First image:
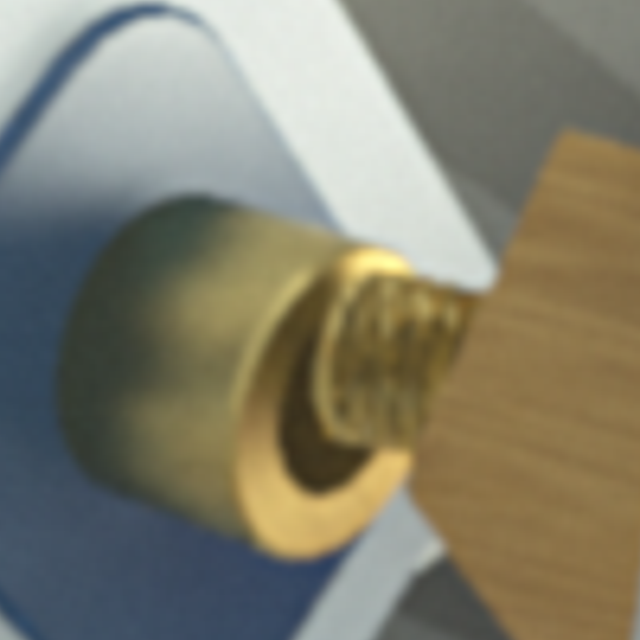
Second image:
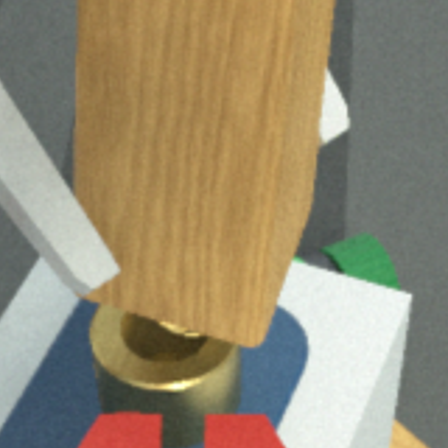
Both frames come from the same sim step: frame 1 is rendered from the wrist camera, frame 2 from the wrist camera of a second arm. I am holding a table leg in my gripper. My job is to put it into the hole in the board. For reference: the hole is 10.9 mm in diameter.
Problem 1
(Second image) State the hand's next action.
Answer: Tilt the table leg's back end 4° to the left and 7° further from the camera, pivoting on its tip. Shift the table leg 3 mm to the left and 2 mm nearer to the camera. Then guide it straight in.
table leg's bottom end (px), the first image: (360, 351)
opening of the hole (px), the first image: (340, 403)
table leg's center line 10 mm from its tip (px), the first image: (521, 391)
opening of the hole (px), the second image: (165, 326)
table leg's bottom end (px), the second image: (190, 302)
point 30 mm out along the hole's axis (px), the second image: (151, 138)
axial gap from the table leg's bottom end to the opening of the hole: 2 mm
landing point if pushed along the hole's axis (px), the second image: (190, 311)
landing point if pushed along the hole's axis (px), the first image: (336, 343)
